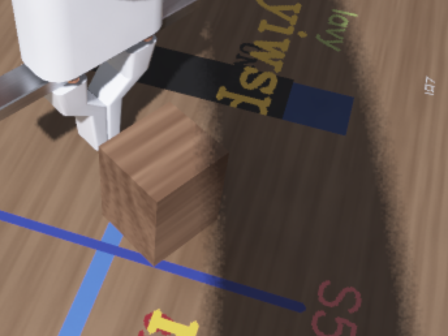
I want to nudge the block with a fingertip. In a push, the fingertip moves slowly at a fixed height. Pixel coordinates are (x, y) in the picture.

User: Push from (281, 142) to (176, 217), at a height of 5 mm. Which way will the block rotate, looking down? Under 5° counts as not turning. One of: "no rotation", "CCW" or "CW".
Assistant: CW

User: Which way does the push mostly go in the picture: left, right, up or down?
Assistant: left
